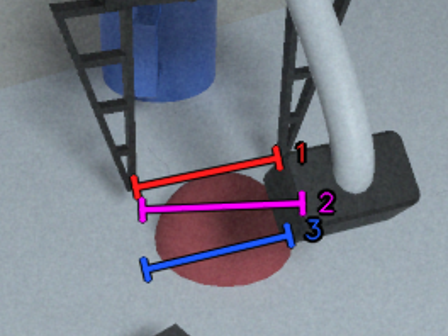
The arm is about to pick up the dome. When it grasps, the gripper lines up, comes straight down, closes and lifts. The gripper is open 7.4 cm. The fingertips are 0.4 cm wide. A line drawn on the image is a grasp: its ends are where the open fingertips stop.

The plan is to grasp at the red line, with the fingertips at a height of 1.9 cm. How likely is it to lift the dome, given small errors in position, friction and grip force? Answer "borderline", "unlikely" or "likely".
unlikely
